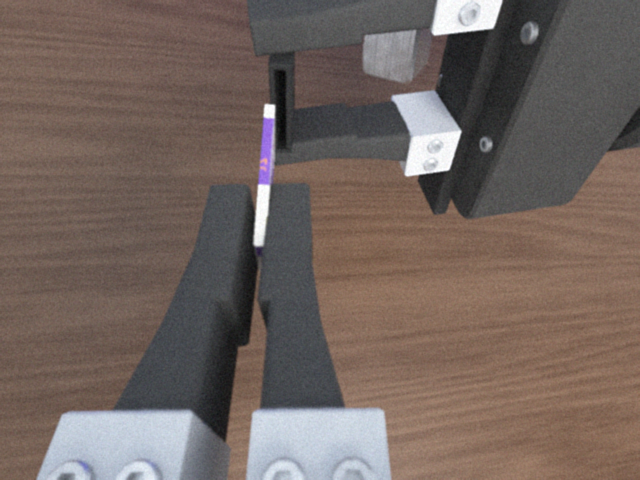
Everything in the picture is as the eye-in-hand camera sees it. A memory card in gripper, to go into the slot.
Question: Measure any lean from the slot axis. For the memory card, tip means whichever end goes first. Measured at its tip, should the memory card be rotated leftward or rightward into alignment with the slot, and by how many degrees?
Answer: Rightward, 2°
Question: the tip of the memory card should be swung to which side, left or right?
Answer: right
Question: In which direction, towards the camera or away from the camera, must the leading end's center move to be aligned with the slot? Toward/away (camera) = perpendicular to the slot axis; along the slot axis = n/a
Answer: Away
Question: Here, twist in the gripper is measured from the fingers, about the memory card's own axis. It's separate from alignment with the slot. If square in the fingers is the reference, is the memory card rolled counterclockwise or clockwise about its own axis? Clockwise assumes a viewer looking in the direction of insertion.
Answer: Clockwise
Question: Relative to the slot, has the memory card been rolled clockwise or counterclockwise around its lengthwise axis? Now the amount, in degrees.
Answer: Clockwise, 4°
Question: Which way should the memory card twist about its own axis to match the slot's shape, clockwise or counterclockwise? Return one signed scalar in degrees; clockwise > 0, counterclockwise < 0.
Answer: -4
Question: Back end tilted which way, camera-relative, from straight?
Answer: Away from the camera.
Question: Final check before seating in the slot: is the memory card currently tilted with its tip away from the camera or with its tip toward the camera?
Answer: It is tilted with its tip 21° toward the camera.
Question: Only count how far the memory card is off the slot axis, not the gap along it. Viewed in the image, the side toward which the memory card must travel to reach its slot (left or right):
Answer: Right
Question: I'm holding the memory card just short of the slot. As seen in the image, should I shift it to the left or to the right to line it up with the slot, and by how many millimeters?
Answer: To the right, 2 mm
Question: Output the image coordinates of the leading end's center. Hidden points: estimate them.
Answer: (270, 135)
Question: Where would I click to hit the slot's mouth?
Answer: (281, 113)
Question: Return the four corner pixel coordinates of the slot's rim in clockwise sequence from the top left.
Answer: (274, 70), (285, 70), (286, 149), (277, 149)
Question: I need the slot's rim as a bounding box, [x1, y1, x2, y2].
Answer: [274, 70, 286, 149]
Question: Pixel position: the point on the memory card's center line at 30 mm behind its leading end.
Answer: (261, 251)
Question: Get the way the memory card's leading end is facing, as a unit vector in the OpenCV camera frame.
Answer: [0.02, -0.96, 0.29]
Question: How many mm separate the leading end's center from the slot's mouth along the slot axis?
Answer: 15 mm
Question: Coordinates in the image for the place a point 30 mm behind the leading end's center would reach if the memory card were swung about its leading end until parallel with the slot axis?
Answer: (258, 227)
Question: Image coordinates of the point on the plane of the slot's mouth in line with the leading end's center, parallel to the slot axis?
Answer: (274, 101)
